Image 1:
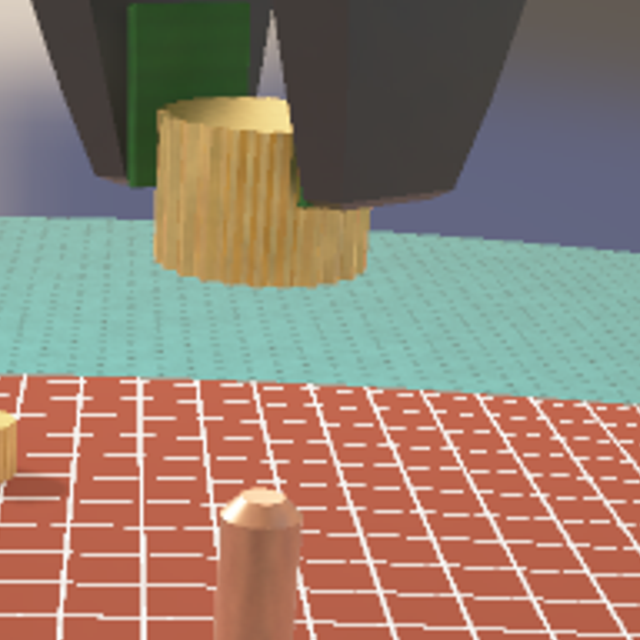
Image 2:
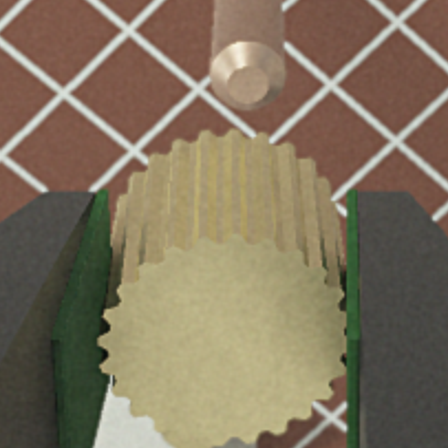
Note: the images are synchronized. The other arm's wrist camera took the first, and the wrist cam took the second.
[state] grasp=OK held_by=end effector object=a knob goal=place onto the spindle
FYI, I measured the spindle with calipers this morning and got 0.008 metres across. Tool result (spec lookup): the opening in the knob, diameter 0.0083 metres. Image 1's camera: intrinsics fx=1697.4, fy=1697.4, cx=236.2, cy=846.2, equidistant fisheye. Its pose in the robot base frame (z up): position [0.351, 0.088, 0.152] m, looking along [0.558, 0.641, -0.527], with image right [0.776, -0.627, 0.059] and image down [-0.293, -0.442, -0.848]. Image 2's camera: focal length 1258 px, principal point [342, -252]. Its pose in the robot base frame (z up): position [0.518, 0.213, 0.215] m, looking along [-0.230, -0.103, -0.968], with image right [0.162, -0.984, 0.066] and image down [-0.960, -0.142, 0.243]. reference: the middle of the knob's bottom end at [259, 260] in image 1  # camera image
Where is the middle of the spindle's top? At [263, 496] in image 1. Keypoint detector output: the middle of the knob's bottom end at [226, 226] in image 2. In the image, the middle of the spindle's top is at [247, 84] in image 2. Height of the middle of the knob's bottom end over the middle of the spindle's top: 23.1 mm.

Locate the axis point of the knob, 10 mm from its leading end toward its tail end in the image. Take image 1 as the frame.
[266, 155]
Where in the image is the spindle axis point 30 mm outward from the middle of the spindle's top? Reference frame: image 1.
[284, 190]
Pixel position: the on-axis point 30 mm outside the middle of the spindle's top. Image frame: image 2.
[245, 269]
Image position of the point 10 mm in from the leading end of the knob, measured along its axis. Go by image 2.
[227, 307]
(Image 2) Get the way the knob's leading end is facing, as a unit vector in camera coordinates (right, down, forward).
[-0.09, -0.28, 0.96]
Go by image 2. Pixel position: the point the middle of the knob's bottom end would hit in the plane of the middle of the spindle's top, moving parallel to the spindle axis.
[231, 91]
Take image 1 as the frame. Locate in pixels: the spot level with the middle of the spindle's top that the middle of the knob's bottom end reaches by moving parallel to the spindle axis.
[244, 493]
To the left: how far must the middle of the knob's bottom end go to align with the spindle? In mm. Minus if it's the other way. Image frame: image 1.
-1.8
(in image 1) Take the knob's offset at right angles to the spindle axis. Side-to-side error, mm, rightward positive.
-1.8 mm
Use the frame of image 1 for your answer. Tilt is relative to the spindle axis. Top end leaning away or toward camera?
toward
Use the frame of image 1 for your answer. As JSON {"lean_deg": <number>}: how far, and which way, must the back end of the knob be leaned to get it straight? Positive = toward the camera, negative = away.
{"lean_deg": -3}
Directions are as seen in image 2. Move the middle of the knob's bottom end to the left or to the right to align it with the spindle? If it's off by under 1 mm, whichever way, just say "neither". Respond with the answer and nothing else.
right
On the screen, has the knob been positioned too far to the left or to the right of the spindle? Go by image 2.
It has been positioned too far to the left.
